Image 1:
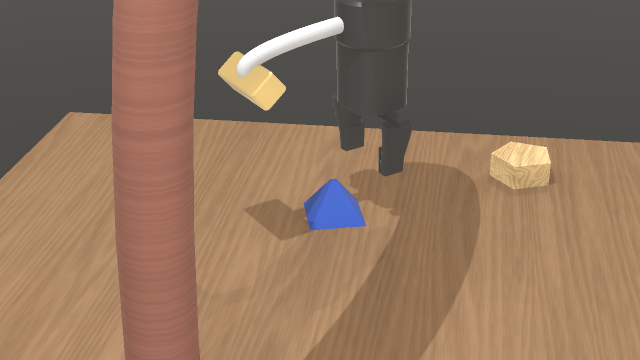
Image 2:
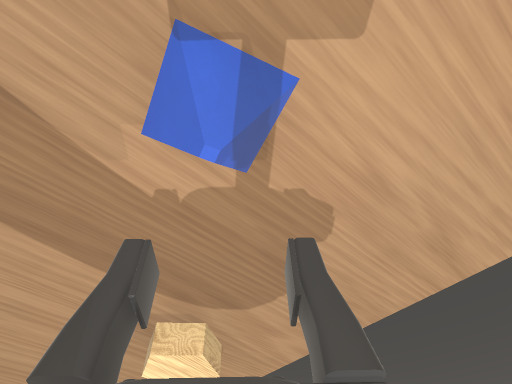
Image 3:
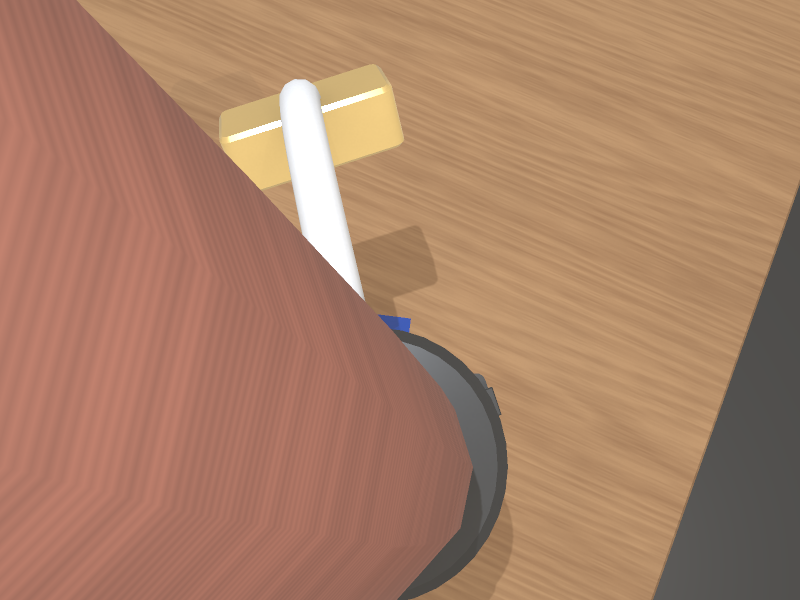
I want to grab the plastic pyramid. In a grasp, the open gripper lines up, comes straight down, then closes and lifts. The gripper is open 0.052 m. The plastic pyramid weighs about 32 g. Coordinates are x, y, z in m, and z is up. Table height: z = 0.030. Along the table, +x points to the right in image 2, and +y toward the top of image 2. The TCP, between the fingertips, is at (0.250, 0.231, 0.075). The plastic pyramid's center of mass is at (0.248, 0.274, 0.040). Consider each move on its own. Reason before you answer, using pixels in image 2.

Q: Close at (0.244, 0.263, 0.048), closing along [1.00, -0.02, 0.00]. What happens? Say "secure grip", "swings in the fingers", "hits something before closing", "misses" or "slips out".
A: Open fingertips: (137, 153) and (268, 153)
Their height above the table: 0.018 m
Way in: clear.
The fingers overlap it by 0.018 m from their tips.
They meet a corner or a slope.
That's too steep for friction to hold.
Answer: slips out

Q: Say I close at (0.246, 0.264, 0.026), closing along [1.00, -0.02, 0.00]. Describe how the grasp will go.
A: Open fingertips: (154, 123) and (270, 123)
Their height above the table: -0.004 m
Way in: a finger hits the plastic pyramid at (273, 114).
Answer: A finger hits the plastic pyramid on the way in.
